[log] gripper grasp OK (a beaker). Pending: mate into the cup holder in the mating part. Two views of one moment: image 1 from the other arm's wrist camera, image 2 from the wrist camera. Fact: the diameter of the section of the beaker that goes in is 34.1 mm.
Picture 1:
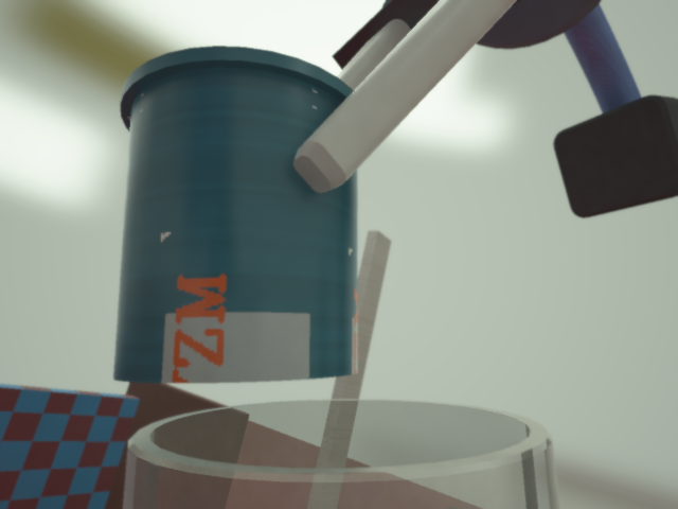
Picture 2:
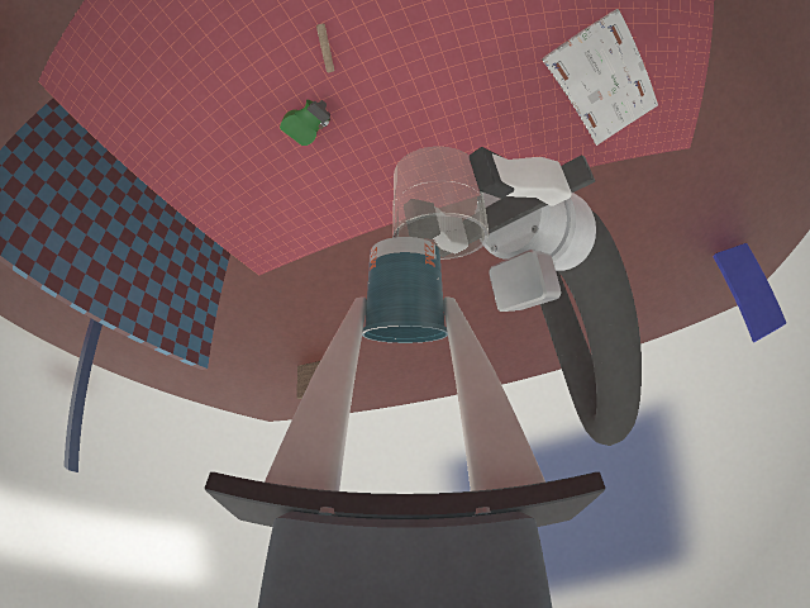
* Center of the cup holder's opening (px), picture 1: [340, 420]
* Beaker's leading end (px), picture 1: [242, 374]
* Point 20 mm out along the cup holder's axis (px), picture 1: [338, 259]
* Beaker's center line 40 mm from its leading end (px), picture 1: [250, 126]
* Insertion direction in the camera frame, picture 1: [0.01, 0.98, -0.21]
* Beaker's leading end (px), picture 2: [405, 253]
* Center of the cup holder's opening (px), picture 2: [440, 239]
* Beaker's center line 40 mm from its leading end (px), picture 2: [405, 334]
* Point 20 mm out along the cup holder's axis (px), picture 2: [442, 278]
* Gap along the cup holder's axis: 5 mm
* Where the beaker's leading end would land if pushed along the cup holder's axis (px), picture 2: [405, 244]
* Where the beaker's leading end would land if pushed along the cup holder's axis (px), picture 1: [241, 409]

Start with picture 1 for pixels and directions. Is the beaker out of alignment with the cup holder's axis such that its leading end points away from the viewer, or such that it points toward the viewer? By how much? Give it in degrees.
0°

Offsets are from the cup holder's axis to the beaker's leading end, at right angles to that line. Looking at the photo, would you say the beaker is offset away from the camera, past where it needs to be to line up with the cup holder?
Yes

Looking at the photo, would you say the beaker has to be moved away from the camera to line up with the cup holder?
No
